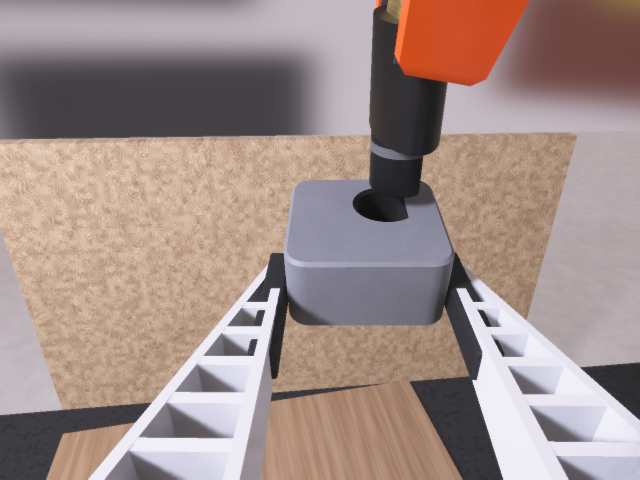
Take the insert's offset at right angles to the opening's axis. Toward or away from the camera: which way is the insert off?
Away from the camera
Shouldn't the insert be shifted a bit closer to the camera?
Yes
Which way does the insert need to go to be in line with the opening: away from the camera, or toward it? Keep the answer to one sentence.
It needs to go toward the camera.
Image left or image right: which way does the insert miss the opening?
Image right
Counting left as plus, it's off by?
-2.8 mm
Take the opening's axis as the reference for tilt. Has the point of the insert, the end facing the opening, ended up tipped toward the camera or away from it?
Toward the camera
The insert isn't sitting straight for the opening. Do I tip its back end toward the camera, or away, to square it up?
Toward
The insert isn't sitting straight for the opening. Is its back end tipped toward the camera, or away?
Away
